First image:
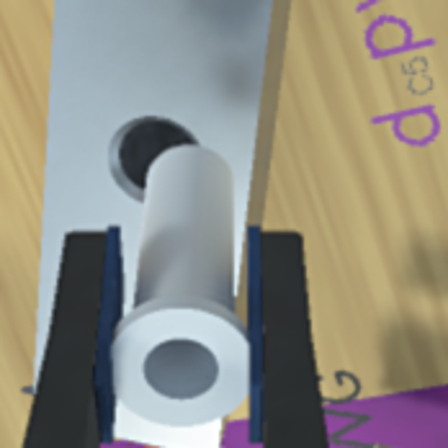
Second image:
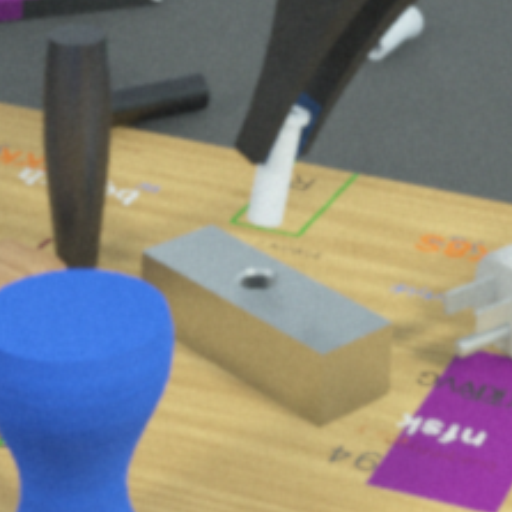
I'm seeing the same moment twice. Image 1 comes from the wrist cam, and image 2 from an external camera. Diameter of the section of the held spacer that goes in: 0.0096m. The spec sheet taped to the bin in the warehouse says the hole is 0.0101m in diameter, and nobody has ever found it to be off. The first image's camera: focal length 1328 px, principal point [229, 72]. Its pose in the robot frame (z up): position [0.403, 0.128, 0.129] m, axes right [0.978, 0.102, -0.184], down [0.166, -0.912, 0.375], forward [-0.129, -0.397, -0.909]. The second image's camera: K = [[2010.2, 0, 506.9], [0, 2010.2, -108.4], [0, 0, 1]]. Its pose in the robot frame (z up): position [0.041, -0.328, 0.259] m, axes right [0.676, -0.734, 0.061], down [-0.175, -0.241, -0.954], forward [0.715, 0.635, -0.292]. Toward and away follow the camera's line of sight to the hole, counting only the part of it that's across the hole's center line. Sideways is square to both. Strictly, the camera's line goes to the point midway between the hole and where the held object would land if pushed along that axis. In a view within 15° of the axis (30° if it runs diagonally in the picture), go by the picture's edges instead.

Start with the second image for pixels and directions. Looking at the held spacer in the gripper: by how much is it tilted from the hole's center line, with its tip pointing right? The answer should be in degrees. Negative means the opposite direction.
-9
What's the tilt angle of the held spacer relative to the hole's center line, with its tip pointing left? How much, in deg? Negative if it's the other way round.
9
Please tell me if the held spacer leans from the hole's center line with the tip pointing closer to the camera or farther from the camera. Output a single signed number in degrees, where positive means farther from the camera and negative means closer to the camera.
-6
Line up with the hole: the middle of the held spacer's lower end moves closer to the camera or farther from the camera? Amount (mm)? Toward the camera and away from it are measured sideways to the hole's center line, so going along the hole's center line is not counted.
Closer, 8.7 mm
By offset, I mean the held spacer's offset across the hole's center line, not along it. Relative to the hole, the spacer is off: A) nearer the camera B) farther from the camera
B
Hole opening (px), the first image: [156, 162]
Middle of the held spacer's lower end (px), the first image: [190, 183]
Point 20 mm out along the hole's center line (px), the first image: [113, 243]
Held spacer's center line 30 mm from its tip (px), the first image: [181, 353]
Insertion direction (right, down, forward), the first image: [0.18, -0.37, 0.91]
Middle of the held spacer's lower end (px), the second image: [264, 219]
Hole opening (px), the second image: [257, 279]
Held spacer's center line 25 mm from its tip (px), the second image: [281, 135]
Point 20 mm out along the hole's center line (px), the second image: [259, 213]
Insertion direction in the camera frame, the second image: [-0.06, 0.95, 0.29]
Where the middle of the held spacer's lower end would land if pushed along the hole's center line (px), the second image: [262, 264]
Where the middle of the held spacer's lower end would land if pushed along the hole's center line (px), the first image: [215, 130]
